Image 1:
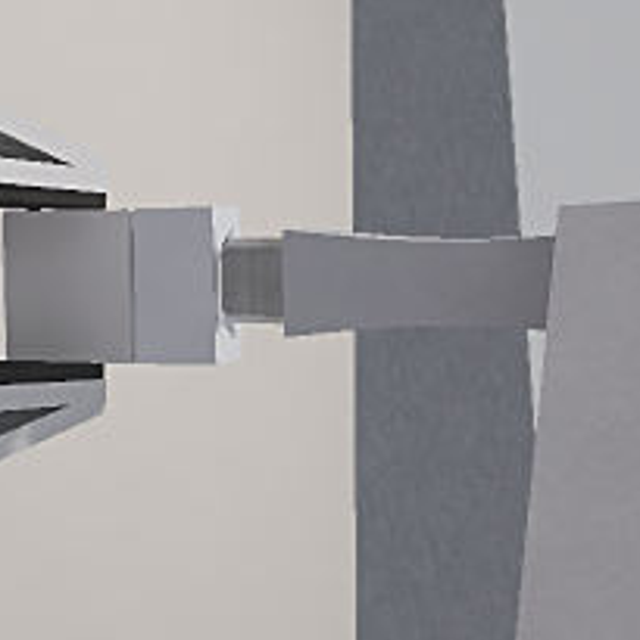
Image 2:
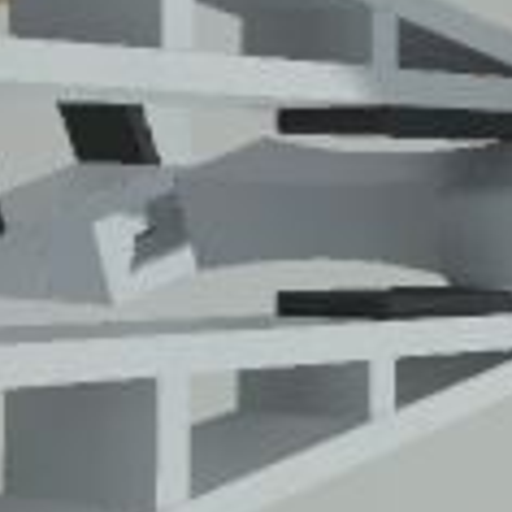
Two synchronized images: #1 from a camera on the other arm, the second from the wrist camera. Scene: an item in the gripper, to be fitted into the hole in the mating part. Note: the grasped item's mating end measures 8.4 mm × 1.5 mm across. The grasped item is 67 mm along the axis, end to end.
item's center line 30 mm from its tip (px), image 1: (536, 281)
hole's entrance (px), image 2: (174, 233)
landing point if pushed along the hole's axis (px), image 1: (217, 281)
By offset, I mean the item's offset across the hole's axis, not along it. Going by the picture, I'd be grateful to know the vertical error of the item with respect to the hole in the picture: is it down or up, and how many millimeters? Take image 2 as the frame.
Up, 3 mm
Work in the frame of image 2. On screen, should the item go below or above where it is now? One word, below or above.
below
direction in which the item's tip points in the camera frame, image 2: [-0.73, 0.02, 0.68]
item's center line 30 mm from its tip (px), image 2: (420, 206)
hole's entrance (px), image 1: (227, 284)
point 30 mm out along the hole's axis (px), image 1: (535, 283)
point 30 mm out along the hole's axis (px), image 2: (419, 242)
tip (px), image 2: (175, 201)
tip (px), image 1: (223, 281)
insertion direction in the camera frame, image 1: [-0.90, 0.01, 0.44]
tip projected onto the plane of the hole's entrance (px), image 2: (170, 201)
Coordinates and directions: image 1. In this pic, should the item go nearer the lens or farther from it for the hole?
Farther
